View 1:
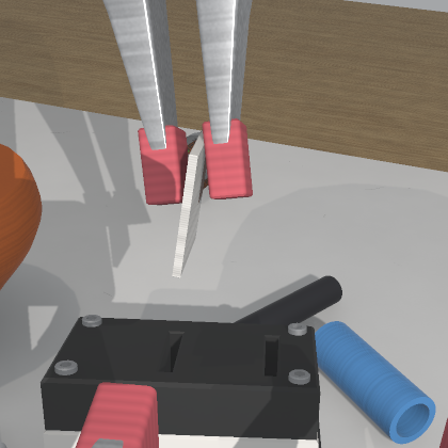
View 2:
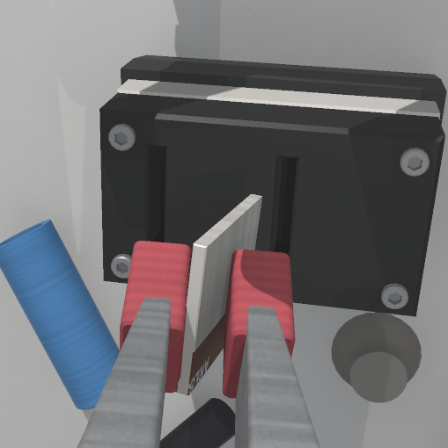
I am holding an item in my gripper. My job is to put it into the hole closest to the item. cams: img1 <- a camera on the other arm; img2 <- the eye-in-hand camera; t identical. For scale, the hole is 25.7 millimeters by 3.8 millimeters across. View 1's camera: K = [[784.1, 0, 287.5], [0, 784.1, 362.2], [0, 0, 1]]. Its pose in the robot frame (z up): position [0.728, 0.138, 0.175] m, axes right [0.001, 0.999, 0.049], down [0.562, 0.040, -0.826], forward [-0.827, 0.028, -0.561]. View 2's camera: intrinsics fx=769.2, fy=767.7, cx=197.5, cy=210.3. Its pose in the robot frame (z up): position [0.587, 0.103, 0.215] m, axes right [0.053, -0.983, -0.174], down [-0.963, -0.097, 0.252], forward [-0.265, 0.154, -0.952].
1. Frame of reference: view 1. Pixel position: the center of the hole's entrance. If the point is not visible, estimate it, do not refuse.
(171, 350)
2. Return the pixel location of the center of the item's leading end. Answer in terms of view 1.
(184, 257)
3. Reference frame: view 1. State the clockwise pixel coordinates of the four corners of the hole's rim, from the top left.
(170, 331), (182, 332), (172, 371), (157, 370)
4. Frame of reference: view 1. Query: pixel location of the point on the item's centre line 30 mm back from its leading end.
(200, 147)
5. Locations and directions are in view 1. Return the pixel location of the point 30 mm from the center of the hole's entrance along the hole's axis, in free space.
(169, 248)
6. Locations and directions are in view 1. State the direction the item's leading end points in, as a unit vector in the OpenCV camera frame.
[-0.20, 0.82, 0.54]
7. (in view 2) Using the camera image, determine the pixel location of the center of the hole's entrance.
(283, 214)
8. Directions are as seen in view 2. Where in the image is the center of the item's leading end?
(248, 257)
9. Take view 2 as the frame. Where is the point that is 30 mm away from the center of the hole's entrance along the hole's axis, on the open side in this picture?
(270, 277)
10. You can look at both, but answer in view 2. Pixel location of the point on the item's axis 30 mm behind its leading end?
(195, 317)
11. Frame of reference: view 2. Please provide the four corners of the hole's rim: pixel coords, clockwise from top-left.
(278, 157), (296, 159), (287, 267), (270, 265)
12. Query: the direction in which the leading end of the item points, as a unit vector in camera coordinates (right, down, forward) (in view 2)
[0.32, -0.24, 0.91]
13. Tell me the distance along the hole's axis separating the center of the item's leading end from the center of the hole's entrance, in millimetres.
29 mm
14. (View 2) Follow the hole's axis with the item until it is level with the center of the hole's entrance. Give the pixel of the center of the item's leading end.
(264, 199)
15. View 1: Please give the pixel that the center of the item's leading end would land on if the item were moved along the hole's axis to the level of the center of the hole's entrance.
(185, 355)
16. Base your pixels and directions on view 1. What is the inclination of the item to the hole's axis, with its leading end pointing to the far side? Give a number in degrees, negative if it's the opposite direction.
8.4
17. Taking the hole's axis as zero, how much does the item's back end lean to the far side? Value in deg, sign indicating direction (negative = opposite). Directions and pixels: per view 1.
-8.4
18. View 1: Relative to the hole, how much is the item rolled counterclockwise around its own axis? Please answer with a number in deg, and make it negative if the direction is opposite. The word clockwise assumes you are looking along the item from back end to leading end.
-3.0
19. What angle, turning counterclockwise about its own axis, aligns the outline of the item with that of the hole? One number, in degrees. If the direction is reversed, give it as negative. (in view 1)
3.0
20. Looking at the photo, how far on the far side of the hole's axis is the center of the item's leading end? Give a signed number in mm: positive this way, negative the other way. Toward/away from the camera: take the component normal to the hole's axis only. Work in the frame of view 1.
-4
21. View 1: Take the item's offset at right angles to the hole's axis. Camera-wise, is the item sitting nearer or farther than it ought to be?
nearer
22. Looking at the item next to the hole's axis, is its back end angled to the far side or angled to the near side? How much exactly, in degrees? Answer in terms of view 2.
Near side, 6.0 degrees
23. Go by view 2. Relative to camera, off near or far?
Near
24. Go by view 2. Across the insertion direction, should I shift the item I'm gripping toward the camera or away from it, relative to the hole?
I should shift it away from the camera.
